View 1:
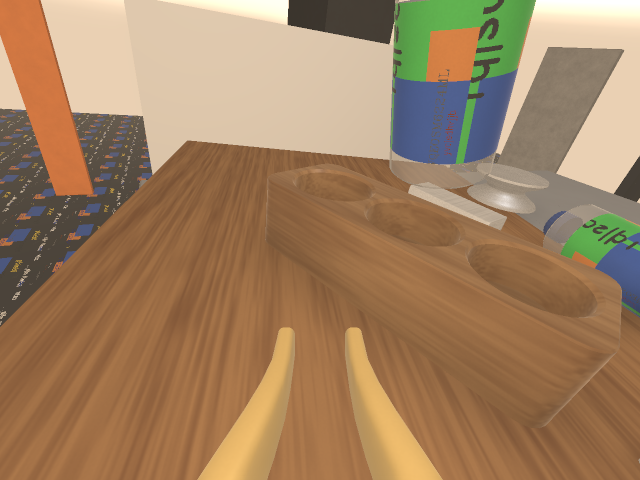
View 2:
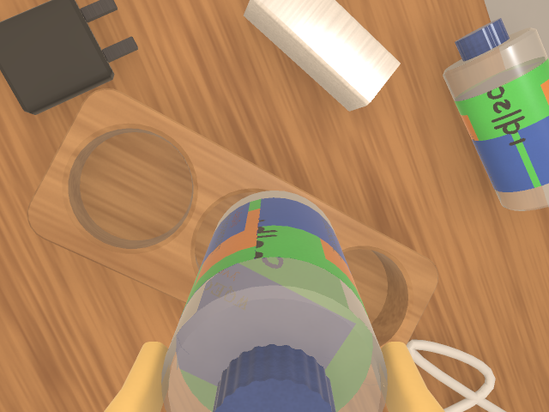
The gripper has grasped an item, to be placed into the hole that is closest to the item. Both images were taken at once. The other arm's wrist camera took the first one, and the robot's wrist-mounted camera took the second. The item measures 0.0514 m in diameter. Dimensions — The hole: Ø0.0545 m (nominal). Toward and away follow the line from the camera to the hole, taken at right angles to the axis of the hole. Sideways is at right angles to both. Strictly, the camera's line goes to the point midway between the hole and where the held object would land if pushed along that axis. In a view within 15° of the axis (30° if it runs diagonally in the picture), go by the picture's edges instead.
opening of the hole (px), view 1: [413, 219]
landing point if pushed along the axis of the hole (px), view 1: [420, 217]
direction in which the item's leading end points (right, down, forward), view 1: [0.11, 0.78, 0.62]
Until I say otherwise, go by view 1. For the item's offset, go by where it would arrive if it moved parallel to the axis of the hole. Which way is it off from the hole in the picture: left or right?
Right
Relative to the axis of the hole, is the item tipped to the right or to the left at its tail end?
left
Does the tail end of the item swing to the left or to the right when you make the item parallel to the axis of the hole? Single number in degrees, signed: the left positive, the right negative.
-10
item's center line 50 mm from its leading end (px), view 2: [274, 307]
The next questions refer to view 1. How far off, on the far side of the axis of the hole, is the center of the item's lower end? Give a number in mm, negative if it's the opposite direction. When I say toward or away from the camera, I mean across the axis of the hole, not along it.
+6
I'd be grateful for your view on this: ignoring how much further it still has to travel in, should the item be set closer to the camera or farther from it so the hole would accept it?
closer
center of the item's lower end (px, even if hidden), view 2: [274, 249]
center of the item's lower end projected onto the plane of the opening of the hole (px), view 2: [261, 238]
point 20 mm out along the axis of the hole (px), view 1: [423, 186]
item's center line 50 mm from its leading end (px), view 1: [452, 62]
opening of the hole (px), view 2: [252, 249]
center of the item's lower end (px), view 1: [437, 167]
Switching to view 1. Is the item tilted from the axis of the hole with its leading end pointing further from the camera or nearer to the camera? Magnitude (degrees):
further, 12°
